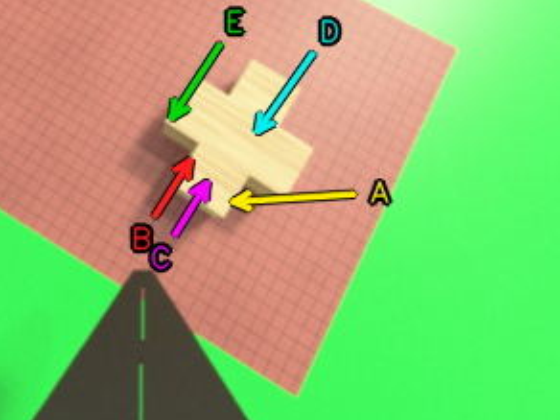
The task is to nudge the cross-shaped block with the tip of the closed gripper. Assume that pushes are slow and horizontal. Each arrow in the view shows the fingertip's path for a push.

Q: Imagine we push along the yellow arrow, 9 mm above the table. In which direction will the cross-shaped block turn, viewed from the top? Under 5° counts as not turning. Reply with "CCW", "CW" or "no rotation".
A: CW
